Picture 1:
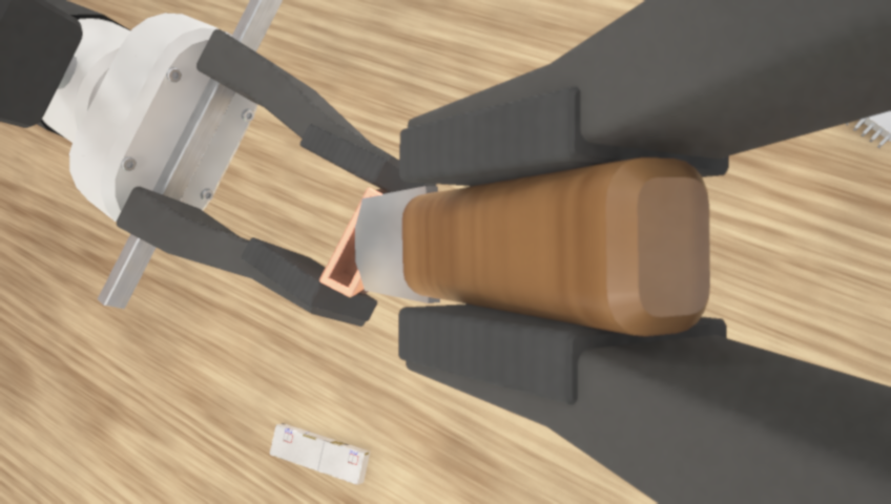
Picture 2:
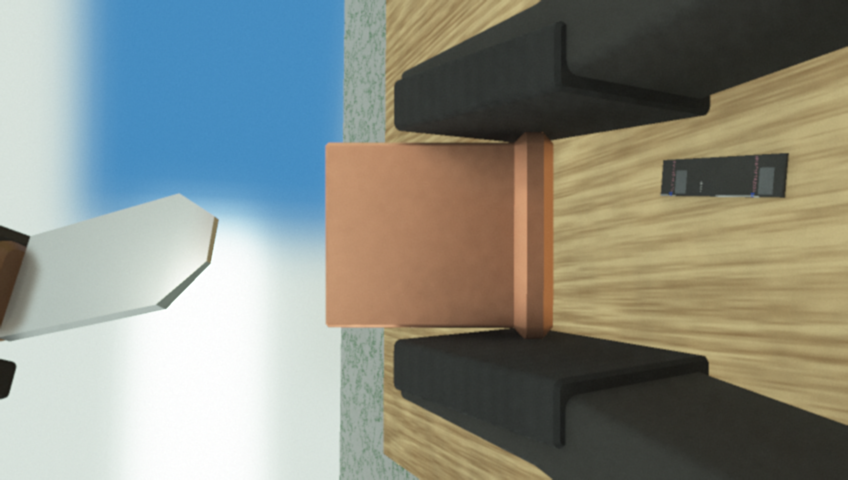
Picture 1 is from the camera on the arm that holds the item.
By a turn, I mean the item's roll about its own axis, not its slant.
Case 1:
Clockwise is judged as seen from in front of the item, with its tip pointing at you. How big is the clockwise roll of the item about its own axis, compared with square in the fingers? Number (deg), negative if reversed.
1.8
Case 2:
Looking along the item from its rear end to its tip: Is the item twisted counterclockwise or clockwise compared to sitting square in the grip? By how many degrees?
counterclockwise, 1.8°
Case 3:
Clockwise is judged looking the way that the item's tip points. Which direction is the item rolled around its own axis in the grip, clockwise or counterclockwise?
counterclockwise
